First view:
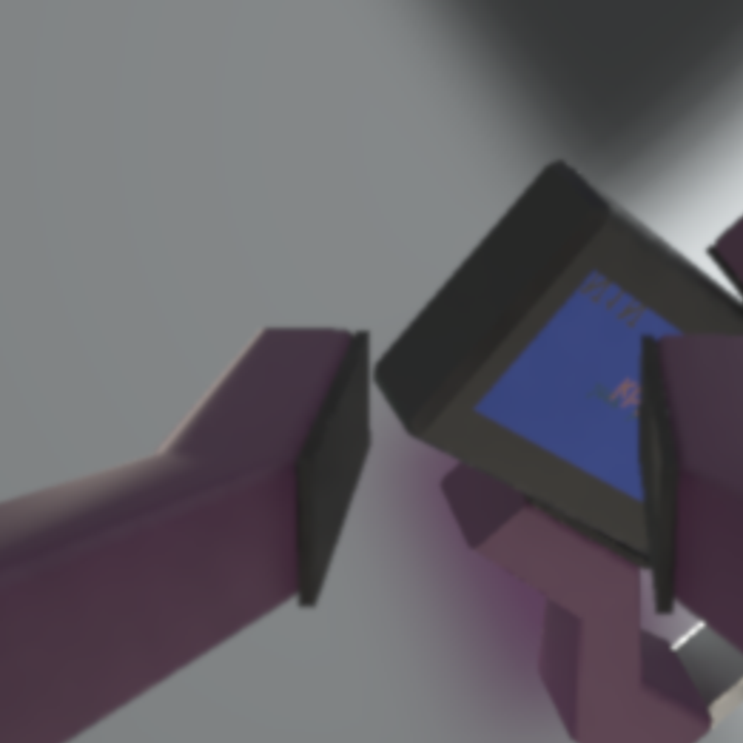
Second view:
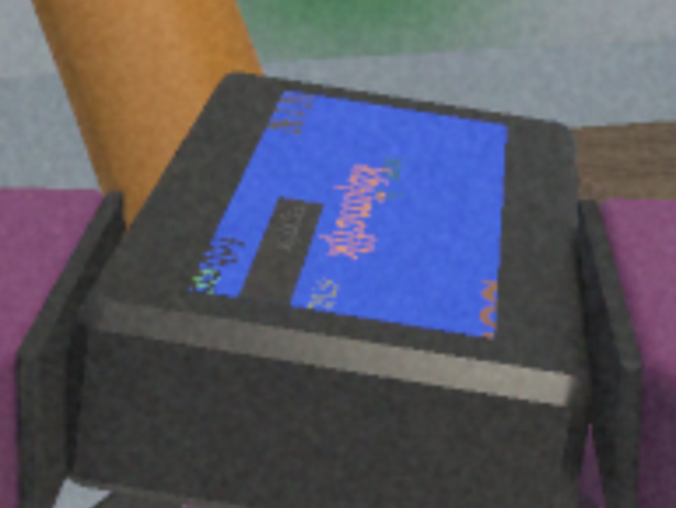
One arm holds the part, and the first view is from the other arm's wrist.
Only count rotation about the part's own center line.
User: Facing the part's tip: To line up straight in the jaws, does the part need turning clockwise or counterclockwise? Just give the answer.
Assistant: Clockwise
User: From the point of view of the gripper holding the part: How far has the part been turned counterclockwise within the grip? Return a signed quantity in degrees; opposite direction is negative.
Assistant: -7
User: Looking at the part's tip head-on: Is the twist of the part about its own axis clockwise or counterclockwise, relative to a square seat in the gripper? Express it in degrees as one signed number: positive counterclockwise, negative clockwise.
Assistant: 7
